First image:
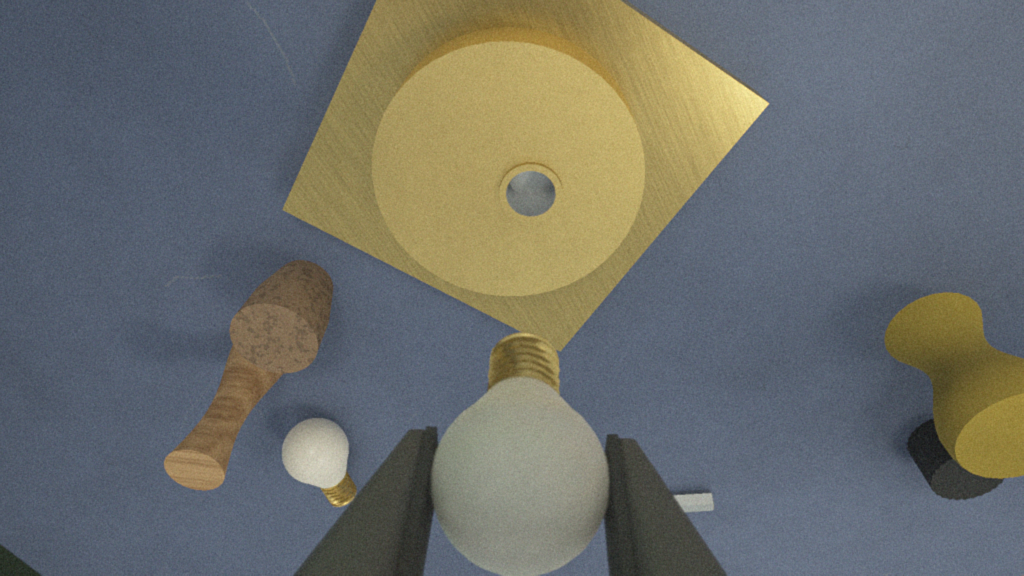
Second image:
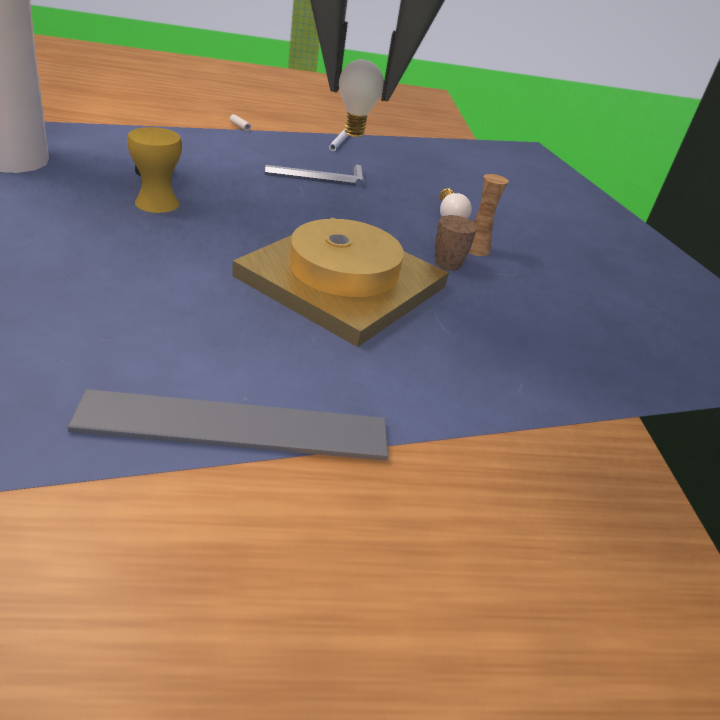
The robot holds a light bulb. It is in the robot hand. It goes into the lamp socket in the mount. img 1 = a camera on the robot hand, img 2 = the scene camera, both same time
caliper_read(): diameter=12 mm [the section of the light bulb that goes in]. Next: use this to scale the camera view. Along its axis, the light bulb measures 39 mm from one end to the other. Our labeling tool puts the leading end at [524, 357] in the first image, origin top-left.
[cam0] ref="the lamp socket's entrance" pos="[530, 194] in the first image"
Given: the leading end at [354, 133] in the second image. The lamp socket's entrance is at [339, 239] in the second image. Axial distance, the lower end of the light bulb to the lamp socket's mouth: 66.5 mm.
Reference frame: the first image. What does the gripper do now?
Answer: It's lined up and straight, so guide it straight in.
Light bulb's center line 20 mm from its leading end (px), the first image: [521, 444]
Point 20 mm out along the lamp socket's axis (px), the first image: [529, 230]
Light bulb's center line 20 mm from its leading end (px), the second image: [359, 97]
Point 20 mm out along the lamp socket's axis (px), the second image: [343, 209]
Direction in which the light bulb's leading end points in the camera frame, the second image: [-0.14, 0.79, 0.60]
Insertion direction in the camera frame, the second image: [-0.14, 0.79, 0.60]
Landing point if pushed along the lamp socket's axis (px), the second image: [339, 239]
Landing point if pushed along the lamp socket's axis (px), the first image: [530, 194]
